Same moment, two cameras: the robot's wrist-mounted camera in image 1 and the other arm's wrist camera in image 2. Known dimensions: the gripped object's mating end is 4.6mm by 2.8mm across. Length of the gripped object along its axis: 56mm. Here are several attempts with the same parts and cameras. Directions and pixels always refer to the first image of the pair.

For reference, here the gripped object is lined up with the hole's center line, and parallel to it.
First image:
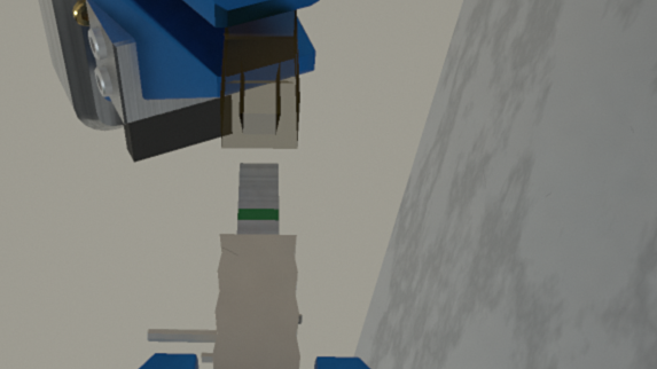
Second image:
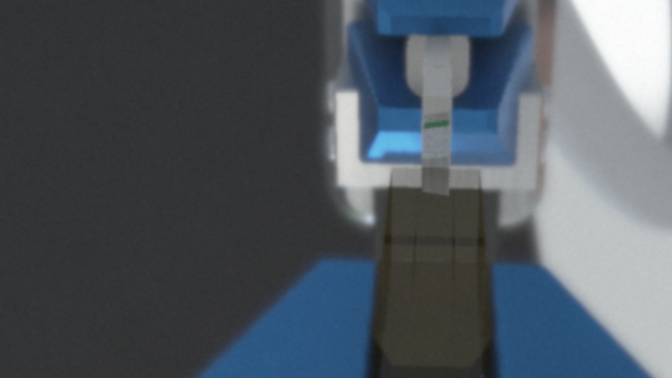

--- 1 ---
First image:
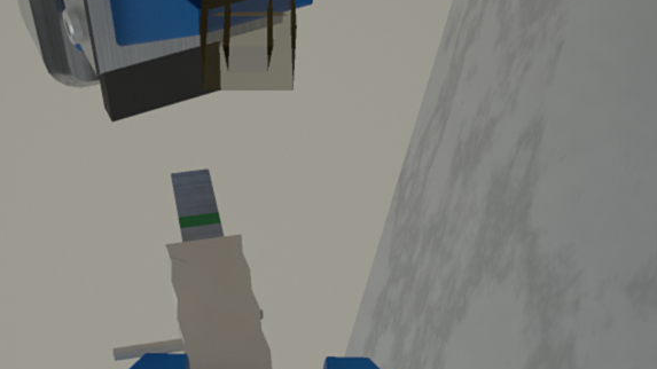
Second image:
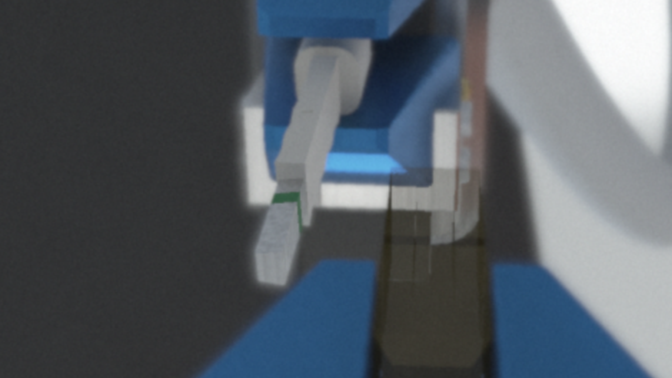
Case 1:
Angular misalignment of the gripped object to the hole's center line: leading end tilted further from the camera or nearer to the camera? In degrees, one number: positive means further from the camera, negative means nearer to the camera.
4.0
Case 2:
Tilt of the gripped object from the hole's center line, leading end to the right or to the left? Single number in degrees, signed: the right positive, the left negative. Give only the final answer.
-10.7
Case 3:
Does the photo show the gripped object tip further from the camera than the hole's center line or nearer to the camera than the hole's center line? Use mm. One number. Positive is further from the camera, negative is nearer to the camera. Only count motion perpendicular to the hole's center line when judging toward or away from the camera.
16
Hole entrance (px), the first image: (247, 59)
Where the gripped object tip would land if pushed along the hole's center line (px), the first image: (191, 169)

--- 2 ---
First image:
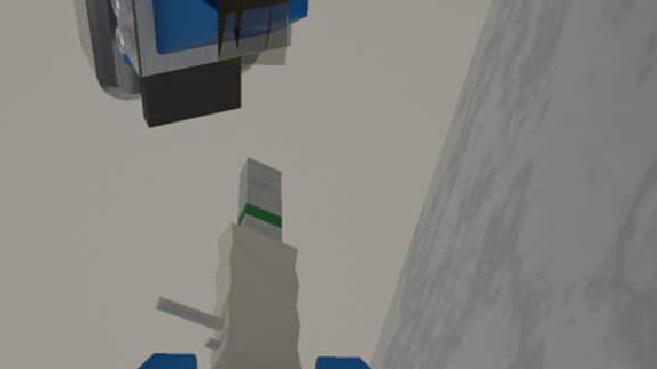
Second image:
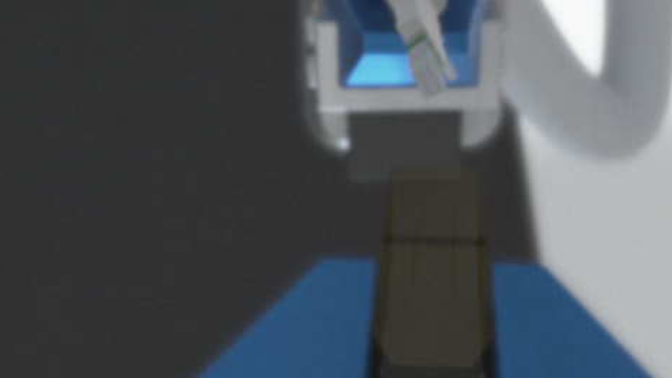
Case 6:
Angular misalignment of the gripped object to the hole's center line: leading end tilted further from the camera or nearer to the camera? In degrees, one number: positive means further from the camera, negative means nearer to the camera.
-4.0
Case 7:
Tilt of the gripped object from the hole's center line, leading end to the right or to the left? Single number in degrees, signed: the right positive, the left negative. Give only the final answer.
-3.1
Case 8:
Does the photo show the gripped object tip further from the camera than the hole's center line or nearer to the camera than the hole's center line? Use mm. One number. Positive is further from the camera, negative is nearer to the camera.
1
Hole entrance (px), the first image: (251, 40)
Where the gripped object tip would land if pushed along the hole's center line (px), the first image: (270, 47)

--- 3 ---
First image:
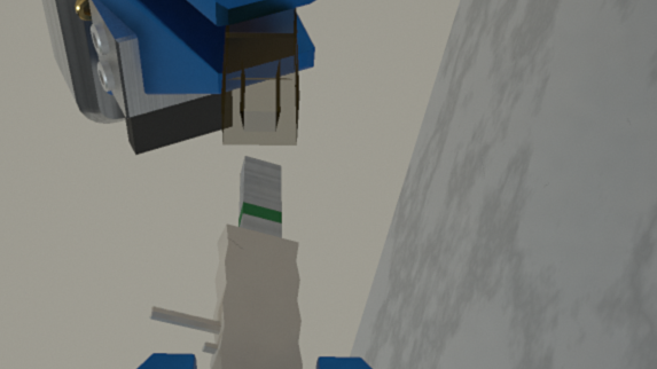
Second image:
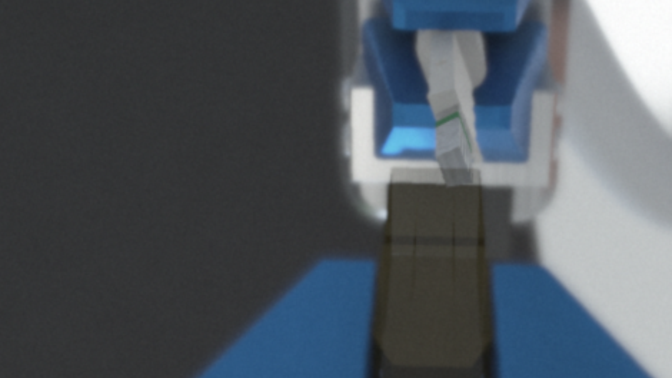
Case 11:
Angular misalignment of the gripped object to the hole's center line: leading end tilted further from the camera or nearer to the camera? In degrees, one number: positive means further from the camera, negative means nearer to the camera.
0.0
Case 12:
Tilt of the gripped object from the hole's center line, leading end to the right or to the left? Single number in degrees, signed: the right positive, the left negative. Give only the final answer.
0.0
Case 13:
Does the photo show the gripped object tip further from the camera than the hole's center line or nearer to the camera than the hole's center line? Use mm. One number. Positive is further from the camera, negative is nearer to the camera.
-2
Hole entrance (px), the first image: (259, 121)
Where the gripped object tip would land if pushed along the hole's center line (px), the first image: (259, 110)

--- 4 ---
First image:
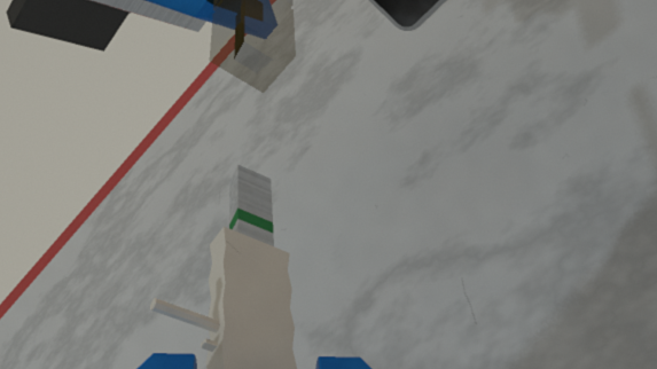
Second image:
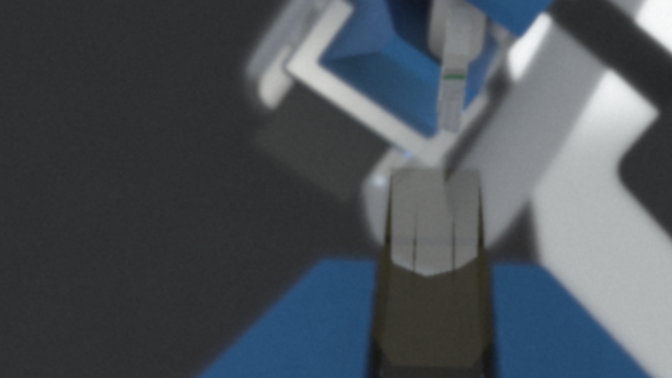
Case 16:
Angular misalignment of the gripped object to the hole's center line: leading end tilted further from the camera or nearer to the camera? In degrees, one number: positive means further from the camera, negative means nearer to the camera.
1.6
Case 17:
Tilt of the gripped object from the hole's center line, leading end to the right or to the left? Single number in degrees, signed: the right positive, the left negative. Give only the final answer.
-1.3
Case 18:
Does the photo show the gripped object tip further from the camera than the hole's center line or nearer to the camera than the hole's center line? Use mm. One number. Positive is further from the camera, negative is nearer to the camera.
-2
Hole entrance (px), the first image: (252, 58)
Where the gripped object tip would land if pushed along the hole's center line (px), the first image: (250, 45)
